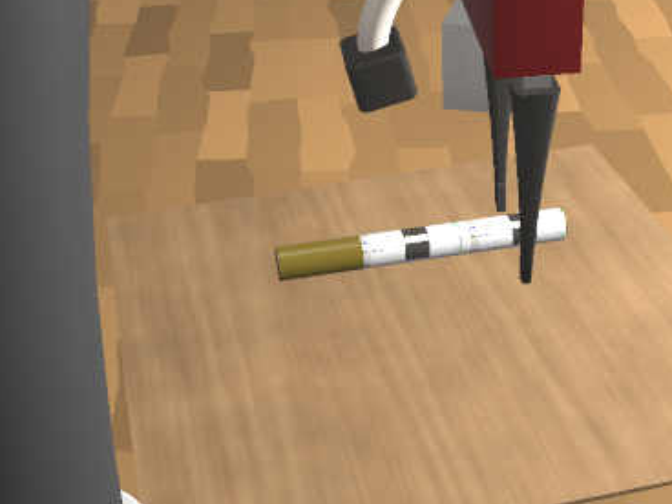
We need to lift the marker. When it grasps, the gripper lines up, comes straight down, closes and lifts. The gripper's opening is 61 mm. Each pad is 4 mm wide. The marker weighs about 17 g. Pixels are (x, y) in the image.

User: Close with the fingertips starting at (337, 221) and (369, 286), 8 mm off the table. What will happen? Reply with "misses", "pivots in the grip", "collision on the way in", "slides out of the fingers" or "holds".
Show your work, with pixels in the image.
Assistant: Way in: clear.
The fingers overlap it by 9 mm from their tips.
Width at the pads: 15 mm
Once gripped, the pads press on it about 5° from head-on.
Weight: about 17 g
Center of mass: (421, 243), 33 mm horizontally from the middle of where it's gripped
The pads can hold that.
Answer: holds
